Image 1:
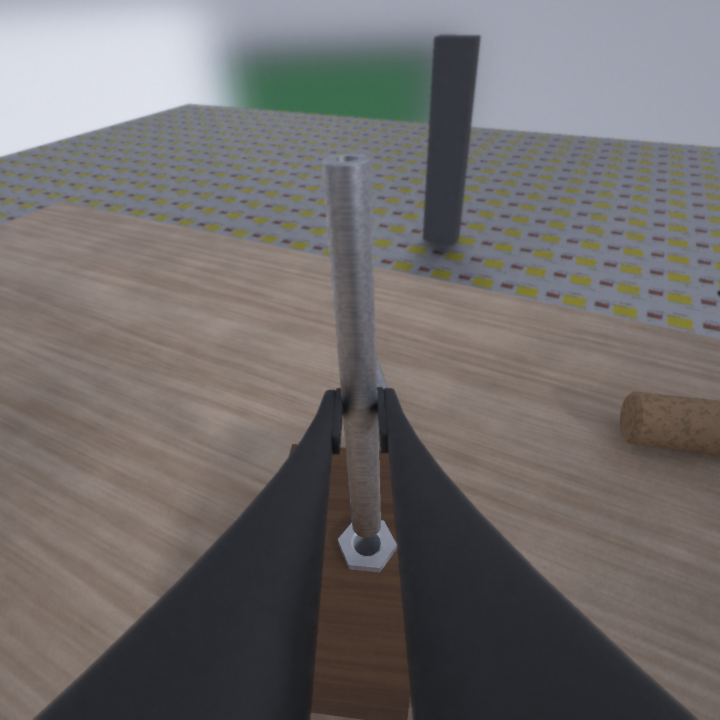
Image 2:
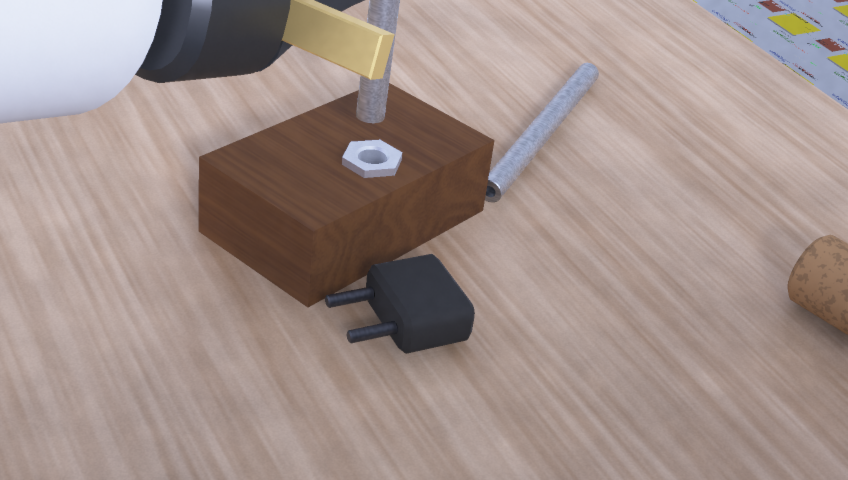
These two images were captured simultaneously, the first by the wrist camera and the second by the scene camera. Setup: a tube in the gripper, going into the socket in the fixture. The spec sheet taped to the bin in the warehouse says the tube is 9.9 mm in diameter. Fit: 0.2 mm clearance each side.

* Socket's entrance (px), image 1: [367, 541]
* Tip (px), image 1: [366, 525]
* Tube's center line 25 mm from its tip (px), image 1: [363, 475]
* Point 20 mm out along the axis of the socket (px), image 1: [365, 510]
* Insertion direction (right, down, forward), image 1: [0.03, 0.78, 0.62]
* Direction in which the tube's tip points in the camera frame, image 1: [0.04, 0.82, 0.57]
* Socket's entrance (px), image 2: [372, 154]
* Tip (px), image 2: [370, 116]
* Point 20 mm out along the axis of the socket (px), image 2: [377, 105]
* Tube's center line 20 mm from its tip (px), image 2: [376, 63]
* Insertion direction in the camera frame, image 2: [-0.11, 0.81, 0.58]
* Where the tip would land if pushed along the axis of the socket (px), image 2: [366, 159]
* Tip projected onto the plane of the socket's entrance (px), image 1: [367, 552]
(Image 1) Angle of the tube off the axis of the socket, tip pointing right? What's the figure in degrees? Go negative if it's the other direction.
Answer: 1
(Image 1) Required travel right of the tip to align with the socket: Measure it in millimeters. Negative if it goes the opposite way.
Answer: 0
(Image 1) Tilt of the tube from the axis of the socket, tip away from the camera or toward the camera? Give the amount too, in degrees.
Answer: 4° toward
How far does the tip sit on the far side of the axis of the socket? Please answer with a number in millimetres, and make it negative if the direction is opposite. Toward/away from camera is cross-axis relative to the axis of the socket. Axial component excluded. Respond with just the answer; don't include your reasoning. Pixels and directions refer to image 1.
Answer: -4
